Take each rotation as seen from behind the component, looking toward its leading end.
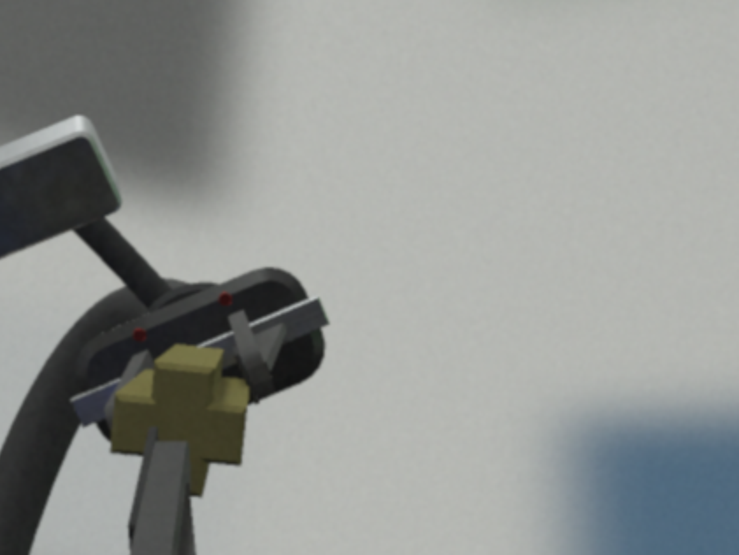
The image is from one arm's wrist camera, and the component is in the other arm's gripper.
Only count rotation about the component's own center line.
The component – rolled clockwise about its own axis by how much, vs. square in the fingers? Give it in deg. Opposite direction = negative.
-29

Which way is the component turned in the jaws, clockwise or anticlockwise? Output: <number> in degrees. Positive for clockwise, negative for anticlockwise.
-29
